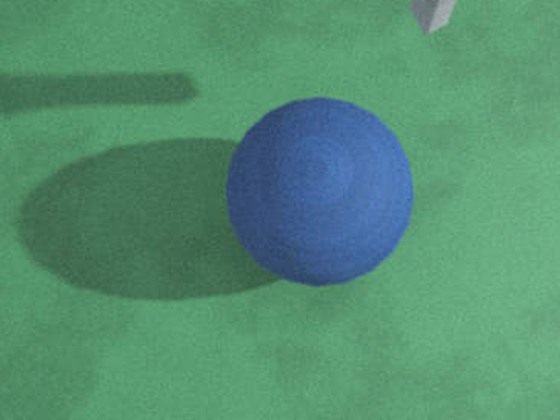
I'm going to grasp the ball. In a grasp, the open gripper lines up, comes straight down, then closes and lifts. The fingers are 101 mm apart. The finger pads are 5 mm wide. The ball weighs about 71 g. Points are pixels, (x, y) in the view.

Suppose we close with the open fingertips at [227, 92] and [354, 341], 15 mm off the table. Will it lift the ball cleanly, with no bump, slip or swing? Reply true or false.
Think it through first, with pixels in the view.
Way in: clear.
The fingers overlap it by 44 mm from their tips.
Width at the pads: 57 mm
Once gripped, the pads press on it about 20° from head-on.
Weight: about 71 g
Center of mass: [319, 193], 12 mm horizontally from the middle of where it's gripped
The pads can hold that.
Answer: true
